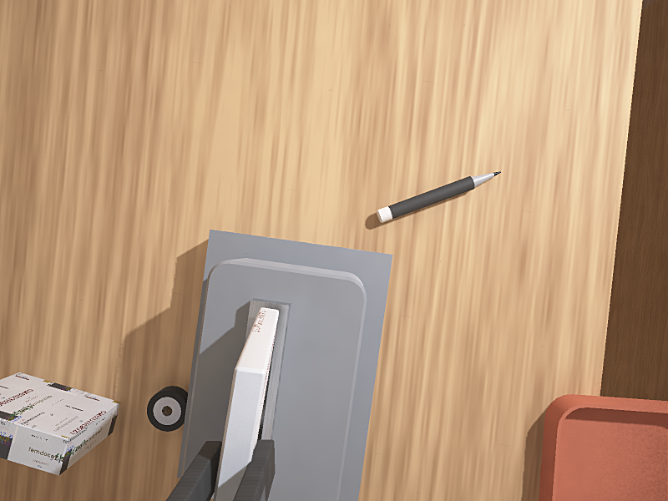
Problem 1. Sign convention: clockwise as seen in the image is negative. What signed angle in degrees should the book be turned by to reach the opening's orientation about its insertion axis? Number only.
2
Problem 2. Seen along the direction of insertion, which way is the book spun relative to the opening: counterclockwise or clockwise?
It's spun clockwise.
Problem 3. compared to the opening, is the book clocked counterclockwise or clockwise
clockwise
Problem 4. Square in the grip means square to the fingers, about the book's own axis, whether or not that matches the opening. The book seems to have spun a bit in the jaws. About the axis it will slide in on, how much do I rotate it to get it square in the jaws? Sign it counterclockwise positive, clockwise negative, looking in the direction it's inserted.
12°
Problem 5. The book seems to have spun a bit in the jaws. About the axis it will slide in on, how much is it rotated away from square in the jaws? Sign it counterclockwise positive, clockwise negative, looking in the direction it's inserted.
-12°
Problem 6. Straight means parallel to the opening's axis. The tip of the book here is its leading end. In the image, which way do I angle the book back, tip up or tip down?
Tip down
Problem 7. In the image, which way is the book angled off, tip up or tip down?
Tip up
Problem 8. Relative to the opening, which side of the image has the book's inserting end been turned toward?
Left
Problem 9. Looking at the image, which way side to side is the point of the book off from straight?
Left
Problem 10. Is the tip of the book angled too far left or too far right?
Too far left
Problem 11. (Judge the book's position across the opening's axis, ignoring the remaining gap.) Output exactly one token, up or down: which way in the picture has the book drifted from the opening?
up
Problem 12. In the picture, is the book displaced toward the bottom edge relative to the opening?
No
